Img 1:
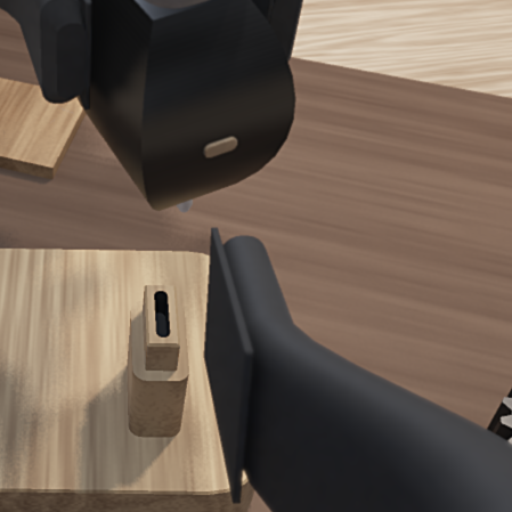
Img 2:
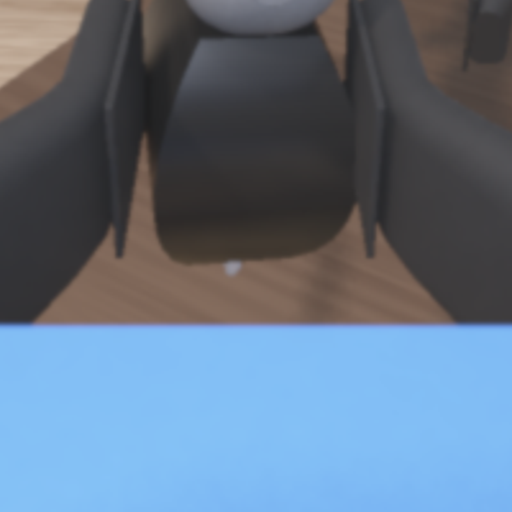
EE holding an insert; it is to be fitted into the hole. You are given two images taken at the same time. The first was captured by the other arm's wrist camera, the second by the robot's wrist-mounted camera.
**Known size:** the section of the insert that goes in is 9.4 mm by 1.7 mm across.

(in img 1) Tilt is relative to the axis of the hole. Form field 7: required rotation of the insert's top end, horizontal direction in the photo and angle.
Right, 5°

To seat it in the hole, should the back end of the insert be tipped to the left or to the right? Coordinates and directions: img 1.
right

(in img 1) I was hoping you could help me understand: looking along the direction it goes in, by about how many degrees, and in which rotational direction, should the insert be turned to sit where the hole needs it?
23° clockwise

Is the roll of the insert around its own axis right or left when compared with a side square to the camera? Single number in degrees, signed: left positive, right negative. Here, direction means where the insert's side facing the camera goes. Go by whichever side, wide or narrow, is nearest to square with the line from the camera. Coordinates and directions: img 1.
-26

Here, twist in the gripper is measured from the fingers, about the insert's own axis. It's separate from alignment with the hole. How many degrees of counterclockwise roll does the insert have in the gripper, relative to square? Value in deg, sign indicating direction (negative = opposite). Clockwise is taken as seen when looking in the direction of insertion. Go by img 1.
+9

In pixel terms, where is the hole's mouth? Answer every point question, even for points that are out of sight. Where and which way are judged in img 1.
[162, 313]

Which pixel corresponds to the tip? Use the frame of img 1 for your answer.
[174, 196]

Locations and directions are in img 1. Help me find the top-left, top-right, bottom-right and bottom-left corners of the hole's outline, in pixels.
[153, 290], [167, 291], [170, 337], [156, 337]

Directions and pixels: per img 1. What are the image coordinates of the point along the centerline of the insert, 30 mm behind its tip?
[172, 20]

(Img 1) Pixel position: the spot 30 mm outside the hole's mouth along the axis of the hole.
[176, 180]

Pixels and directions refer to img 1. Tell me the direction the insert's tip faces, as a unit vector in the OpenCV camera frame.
[0.07, 0.72, 0.69]

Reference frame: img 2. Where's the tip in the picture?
[227, 252]

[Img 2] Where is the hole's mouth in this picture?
[232, 400]

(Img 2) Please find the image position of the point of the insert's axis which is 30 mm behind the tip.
[244, 48]

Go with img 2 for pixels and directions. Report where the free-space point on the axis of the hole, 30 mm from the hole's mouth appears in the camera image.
[227, 232]

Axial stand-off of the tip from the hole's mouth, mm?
27 mm

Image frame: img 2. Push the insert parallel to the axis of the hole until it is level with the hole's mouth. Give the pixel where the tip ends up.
[231, 400]

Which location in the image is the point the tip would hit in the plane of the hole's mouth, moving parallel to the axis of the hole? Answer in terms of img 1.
[162, 313]

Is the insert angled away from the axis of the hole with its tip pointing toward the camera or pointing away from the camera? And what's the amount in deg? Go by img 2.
Away, 2 degrees
